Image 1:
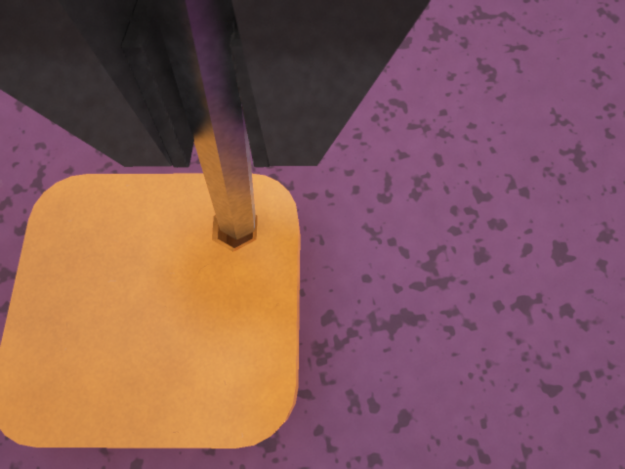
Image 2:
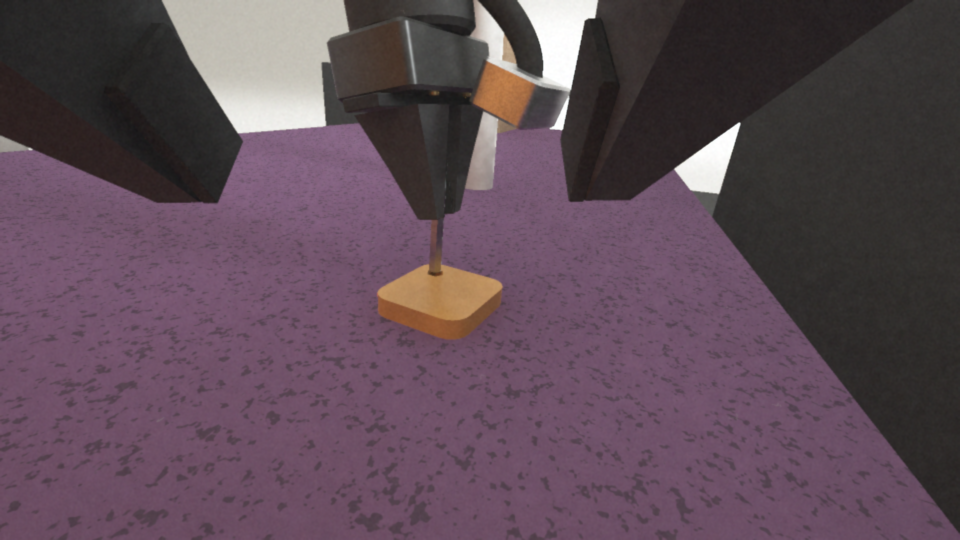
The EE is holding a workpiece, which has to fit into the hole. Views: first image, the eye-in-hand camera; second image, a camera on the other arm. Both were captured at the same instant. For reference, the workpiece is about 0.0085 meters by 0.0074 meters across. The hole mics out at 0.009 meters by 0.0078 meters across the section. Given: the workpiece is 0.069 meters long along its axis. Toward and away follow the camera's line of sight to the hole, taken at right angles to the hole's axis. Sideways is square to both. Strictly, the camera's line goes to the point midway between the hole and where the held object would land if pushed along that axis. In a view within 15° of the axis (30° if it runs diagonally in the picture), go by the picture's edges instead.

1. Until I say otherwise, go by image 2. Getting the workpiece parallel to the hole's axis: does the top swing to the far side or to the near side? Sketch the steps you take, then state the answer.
Tip at (434, 271)
30 mm back along its center line: (437, 224)
If it were straight, that would be at (436, 225)
The difference has a component of 1.5 px to the far side
At about 0.49 px/mm, that's 1.5 / 0.49 = 3.1 mm
Its top leans asin(3.1 / 30) = 6° that way, so its tip points to the near side
Answer: near side
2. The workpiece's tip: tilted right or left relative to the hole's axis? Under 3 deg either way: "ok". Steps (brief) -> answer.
Tip at (434, 271)
30 mm back along its center line: (437, 224)
If it were straight, that would be at (436, 225)
The difference has a component of 1.2 px right
At about 1.66 px/mm, that's 1.2 / 1.66 = 0.7 mm
Its top leans asin(0.7 / 30) = 1° that way, so its tip points left
Answer: ok
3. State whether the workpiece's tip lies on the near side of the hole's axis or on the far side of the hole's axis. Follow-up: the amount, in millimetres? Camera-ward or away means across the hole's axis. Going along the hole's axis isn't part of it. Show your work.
Image 2: tip at (434, 271), hole at (435, 272)
Image 1: tip at (238, 222), hole at (234, 227)
Let g be the gap along the axis, d the offset away from image 2's camera, and s the offset to the right in image 2
s ≈ -0.4 mm
In image 2 it looks 1.0 mm out along the axis: 0.91 g + 0.4 d = 1.0
In image 1 it looks 1.2 mm across the axis (right is positive): 1.0 d + 0.07 s = 1.2
Solving: g = 0.6 mm, d = 1.2 mm
Answer: far side, 1.2 mm
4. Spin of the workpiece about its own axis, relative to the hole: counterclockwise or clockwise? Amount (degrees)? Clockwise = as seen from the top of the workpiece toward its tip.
0 deg
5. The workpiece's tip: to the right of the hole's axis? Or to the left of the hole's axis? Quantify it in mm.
left, 0.4 mm
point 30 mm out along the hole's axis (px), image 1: (200, 161)
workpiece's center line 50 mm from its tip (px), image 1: (206, 55)
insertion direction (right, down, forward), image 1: [0.02, 0.32, 0.95]
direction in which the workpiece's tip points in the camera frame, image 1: [-0.08, 0.35, 0.93]
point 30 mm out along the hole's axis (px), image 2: (436, 227)
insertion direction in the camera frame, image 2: [-0.07, 0.92, 0.39]
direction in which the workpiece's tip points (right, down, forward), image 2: [-0.08, 0.95, 0.29]
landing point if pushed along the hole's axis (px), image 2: (434, 272)
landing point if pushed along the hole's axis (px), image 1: (238, 223)
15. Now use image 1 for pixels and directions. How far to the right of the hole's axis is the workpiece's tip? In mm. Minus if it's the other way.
+1.1
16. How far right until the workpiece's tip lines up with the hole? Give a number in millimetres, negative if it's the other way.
-1.1
